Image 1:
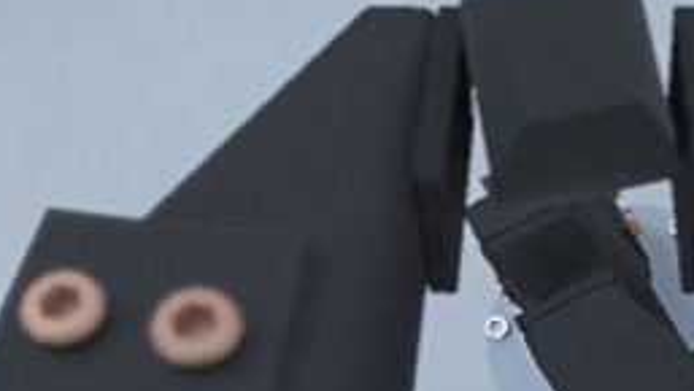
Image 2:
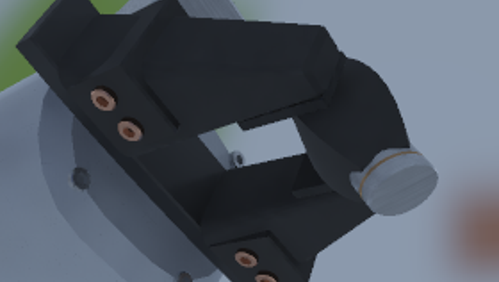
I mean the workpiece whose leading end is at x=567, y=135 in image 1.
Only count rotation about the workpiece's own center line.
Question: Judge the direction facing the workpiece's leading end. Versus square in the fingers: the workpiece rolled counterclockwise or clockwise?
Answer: clockwise

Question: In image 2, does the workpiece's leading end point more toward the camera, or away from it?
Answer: toward

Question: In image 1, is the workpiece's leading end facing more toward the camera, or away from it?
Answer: away

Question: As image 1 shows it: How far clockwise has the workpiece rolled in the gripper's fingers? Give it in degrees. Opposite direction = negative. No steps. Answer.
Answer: -11.5

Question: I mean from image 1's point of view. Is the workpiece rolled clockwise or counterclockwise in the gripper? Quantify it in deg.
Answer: counterclockwise, 11.5°

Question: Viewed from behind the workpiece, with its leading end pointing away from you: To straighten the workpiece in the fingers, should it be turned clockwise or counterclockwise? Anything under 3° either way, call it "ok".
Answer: clockwise
